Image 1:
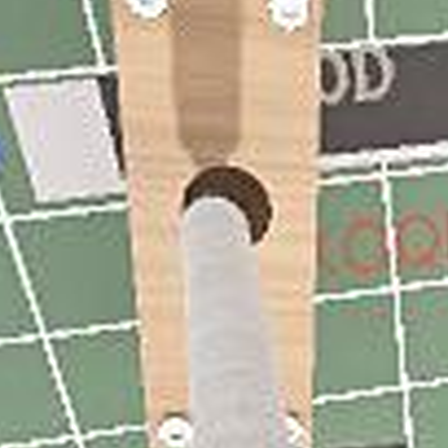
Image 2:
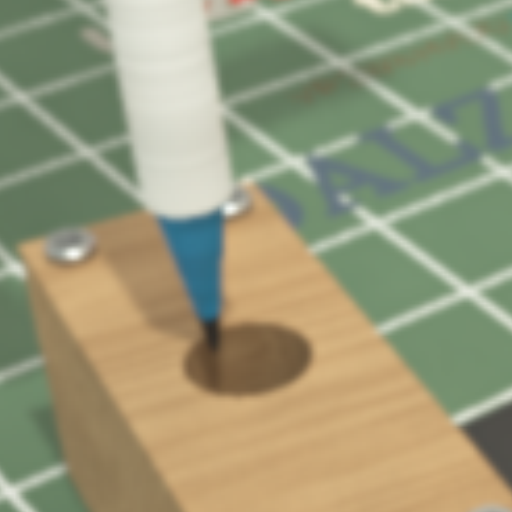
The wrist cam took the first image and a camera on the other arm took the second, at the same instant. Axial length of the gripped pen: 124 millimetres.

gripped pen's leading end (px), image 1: (209, 189)
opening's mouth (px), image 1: (227, 210)
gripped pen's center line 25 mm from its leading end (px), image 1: (215, 236)
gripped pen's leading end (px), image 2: (214, 349)
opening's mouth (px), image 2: (248, 358)
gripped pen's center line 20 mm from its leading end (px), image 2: (190, 209)
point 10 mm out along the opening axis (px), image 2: (238, 291)
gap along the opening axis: 0 mm
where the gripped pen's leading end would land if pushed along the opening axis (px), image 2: (215, 351)
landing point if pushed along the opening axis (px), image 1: (209, 189)
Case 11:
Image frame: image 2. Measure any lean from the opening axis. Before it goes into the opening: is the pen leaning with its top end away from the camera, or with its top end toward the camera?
away
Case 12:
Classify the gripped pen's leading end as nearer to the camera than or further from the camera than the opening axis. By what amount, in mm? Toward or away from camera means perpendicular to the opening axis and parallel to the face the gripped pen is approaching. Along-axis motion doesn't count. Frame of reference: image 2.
3 mm further
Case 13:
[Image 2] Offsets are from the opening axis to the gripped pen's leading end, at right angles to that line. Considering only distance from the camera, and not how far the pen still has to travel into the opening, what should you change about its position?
Move it closer to the camera
